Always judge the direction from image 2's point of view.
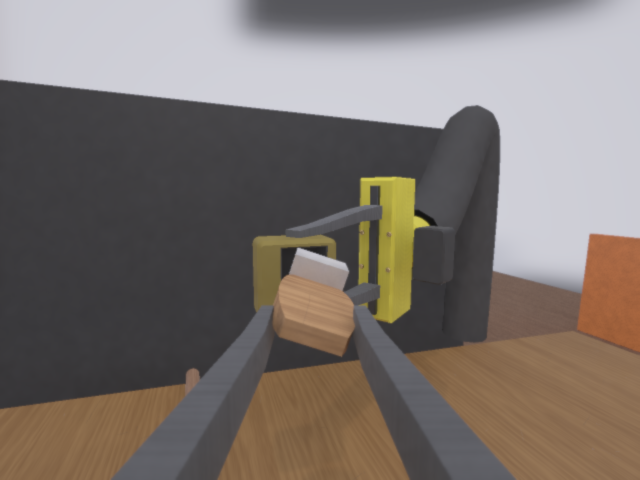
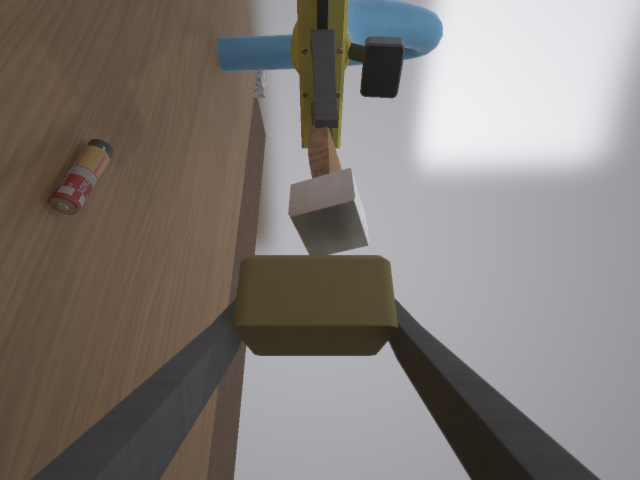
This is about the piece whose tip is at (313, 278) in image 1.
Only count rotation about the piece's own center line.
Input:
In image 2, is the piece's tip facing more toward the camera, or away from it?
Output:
toward
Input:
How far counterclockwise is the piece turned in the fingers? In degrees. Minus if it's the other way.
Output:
+18
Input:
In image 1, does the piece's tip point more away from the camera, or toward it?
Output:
away
